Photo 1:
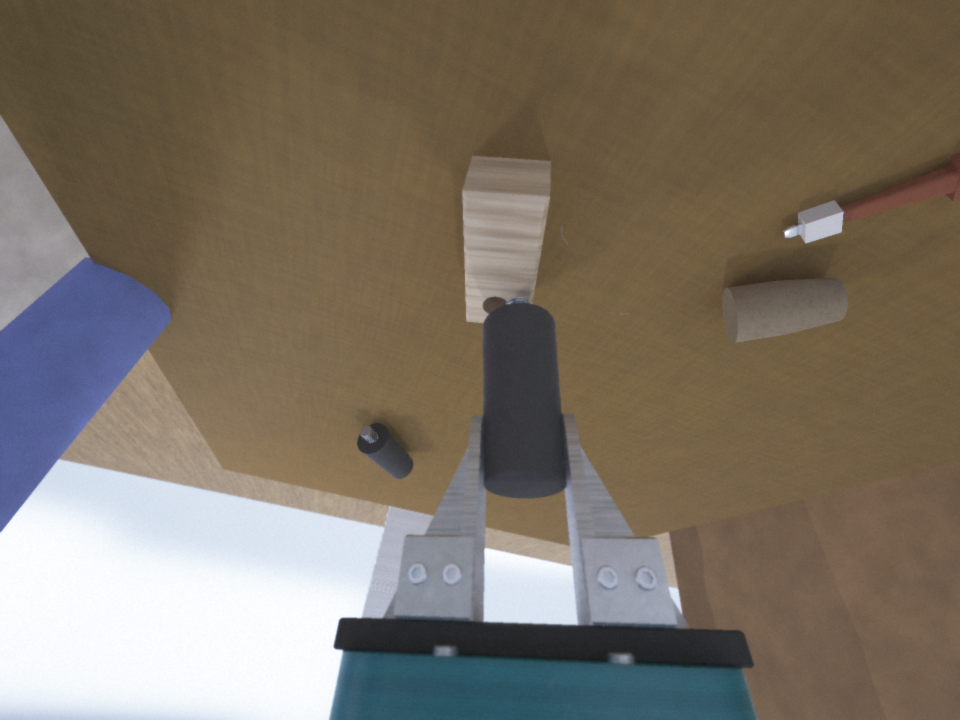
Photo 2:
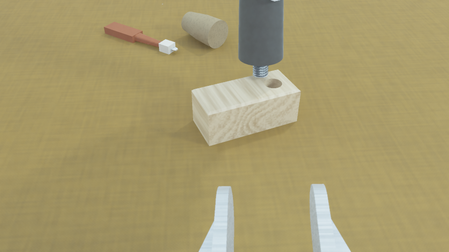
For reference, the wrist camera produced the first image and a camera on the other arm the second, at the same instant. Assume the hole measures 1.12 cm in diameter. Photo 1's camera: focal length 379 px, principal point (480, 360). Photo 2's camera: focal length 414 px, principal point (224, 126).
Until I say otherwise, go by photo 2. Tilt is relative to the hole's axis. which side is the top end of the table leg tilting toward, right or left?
left
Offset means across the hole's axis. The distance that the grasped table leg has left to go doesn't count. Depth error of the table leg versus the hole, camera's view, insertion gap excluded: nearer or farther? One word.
farther
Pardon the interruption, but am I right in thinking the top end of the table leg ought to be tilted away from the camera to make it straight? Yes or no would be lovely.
No
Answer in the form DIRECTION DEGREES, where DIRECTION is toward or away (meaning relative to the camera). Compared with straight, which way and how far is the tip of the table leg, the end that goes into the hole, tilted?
toward 4
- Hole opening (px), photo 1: (495, 306)
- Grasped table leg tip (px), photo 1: (517, 305)
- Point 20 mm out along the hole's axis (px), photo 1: (490, 343)
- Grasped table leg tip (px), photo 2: (260, 74)
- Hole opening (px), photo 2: (273, 83)
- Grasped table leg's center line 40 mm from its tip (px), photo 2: (261, 12)
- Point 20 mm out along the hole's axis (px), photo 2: (275, 54)
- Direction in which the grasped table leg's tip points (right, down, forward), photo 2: [0.04, 0.83, 0.56]
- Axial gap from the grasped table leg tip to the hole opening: 2.2 mm
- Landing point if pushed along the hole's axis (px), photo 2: (260, 77)
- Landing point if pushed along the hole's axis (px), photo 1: (518, 301)
